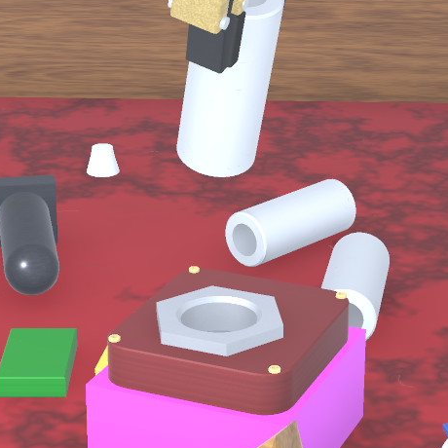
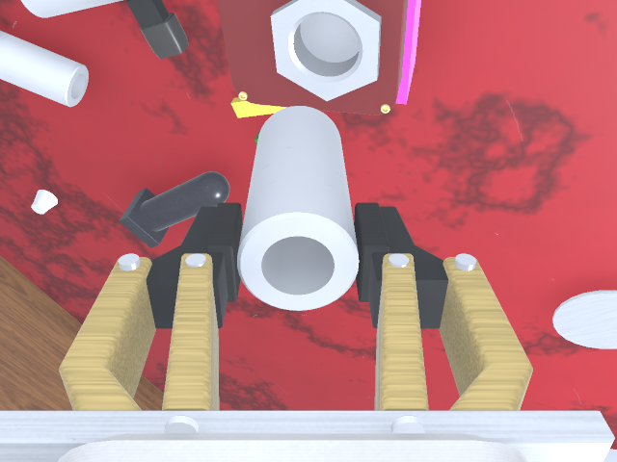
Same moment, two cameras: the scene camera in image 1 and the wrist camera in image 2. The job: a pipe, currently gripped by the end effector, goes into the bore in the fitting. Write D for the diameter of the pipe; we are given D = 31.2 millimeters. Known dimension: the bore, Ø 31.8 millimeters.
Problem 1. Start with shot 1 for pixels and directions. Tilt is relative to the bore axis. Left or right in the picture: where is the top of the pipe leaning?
Right
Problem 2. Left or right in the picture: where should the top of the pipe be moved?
Left
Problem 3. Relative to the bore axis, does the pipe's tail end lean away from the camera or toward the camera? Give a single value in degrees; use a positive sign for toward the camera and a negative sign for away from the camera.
20
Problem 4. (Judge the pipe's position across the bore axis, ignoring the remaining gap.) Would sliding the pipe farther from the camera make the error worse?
No
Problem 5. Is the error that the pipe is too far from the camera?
No
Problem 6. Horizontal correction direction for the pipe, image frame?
right
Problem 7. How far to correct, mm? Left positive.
-1 mm
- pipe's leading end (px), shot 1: (216, 151)
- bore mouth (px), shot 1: (219, 313)
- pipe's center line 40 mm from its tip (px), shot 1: (229, 70)
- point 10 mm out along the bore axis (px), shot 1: (219, 291)
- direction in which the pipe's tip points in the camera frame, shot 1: [-0.17, 0.76, 0.63]
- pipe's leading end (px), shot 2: (299, 146)
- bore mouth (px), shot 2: (324, 48)
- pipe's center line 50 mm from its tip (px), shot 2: (298, 215)
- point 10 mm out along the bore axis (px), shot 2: (320, 60)
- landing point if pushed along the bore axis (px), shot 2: (339, 46)
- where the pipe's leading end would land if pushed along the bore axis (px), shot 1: (216, 321)
